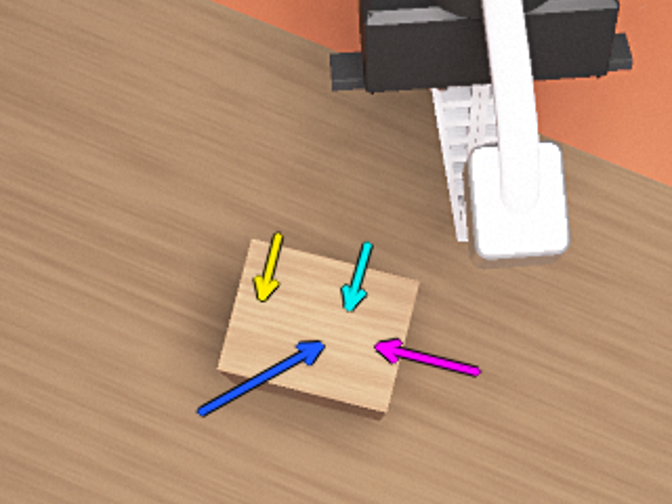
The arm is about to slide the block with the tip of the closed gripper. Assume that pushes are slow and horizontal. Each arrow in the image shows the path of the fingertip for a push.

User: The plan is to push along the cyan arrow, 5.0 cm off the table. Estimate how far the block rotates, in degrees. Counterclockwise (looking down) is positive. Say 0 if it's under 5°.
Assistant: -6
